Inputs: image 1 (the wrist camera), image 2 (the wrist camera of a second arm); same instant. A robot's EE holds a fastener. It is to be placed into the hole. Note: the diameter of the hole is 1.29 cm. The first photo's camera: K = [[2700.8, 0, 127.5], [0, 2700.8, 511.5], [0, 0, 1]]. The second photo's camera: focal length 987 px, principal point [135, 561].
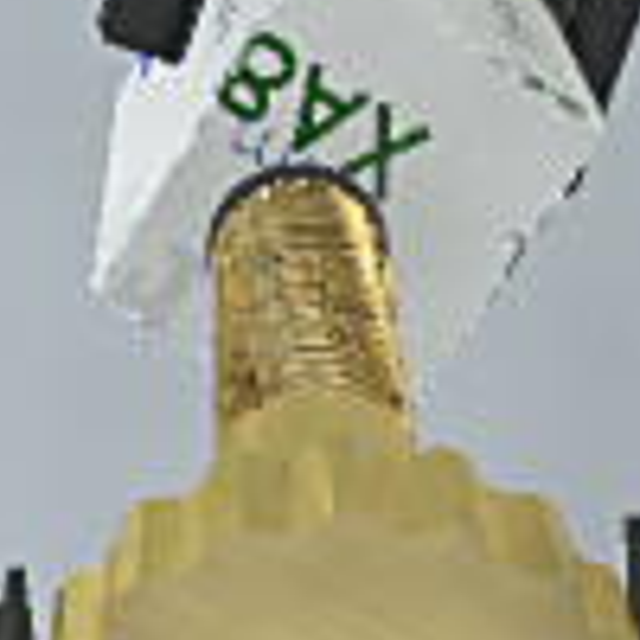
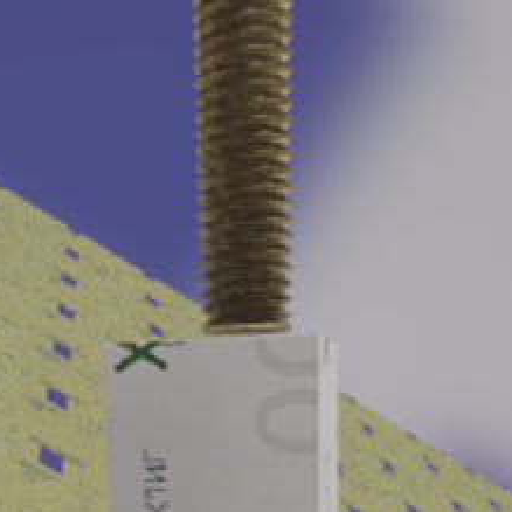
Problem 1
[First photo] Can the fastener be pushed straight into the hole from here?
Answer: Yes. It's lined up and straight, so push it straight in.
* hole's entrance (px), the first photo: [297, 251]
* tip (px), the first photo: [297, 257]
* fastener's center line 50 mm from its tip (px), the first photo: [323, 554]
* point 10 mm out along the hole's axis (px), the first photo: [301, 298]
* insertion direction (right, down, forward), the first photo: [0.03, -0.40, 0.92]
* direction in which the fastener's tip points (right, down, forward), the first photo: [0.03, -0.40, 0.92]
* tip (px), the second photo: [246, 332]
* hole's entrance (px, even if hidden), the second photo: [246, 344]
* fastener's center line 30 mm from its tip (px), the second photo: [243, 80]
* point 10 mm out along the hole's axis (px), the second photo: [245, 262]
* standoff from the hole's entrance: 1.4 mm
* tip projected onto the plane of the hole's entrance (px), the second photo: [246, 344]
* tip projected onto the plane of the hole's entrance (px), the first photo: [297, 251]
